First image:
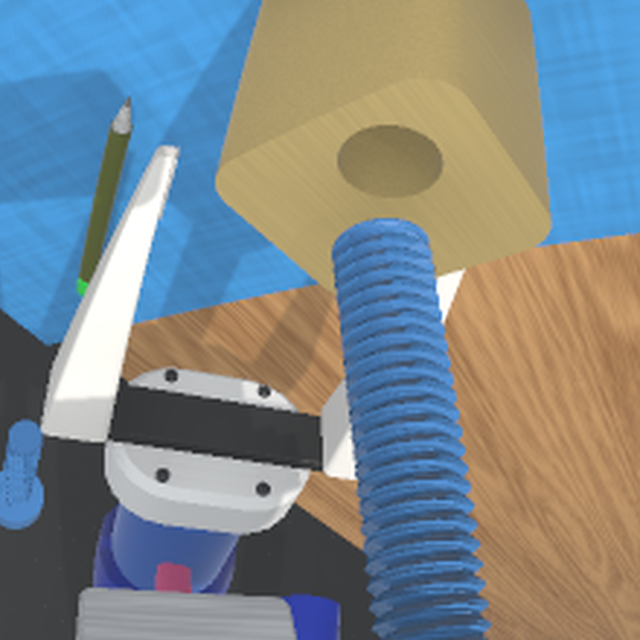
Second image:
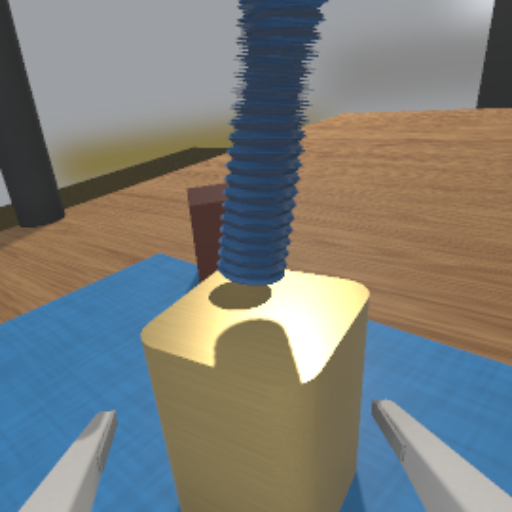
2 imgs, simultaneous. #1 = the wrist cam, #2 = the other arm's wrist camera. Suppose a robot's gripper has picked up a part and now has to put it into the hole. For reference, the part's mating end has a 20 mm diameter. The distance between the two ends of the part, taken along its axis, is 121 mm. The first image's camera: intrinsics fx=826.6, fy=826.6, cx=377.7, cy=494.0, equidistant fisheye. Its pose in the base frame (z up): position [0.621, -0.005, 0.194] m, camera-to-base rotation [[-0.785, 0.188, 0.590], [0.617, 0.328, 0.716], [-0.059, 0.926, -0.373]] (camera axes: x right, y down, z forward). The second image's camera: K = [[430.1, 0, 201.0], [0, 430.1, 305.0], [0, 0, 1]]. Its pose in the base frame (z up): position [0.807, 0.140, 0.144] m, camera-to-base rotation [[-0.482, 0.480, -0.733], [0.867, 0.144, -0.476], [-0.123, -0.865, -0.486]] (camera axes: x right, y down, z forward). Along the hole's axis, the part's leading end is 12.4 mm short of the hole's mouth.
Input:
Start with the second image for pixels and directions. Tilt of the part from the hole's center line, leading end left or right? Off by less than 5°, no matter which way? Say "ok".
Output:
Left
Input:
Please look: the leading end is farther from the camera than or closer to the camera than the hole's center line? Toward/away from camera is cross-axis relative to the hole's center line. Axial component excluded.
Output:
Closer
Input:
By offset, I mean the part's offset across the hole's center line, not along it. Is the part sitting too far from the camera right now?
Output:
No
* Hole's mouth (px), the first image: (390, 163)
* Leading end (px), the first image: (380, 246)
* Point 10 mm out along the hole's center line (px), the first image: (387, 200)
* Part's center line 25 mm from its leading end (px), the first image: (395, 355)
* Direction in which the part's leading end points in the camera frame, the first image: [-0.11, -0.94, 0.32]
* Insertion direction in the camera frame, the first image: [0.06, -0.93, 0.37]
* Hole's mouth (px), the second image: (240, 294)
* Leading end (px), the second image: (250, 272)
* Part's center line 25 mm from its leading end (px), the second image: (261, 184)
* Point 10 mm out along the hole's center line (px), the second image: (237, 266)
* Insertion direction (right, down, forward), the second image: [0.12, 0.87, 0.49]
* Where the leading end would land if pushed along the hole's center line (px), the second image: (253, 309)
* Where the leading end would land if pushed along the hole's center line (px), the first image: (384, 200)
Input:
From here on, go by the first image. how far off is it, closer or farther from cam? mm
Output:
farther, 11 mm
